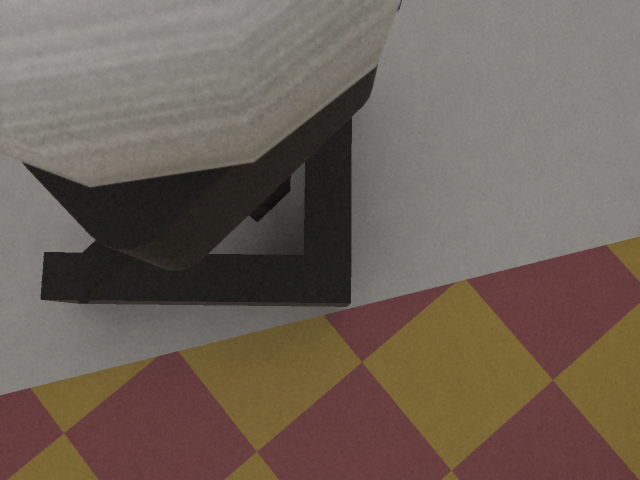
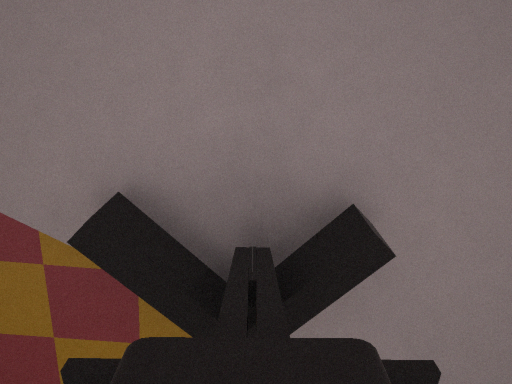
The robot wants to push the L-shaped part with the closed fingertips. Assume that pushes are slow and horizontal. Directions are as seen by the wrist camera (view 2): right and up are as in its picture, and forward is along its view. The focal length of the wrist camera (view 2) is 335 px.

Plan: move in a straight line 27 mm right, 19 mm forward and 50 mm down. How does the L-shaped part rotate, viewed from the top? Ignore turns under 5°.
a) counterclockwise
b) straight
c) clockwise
c

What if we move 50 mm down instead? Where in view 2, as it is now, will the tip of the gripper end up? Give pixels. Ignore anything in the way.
[252, 352]

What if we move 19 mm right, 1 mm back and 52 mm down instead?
[288, 358]

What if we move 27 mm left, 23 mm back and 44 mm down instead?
[192, 362]
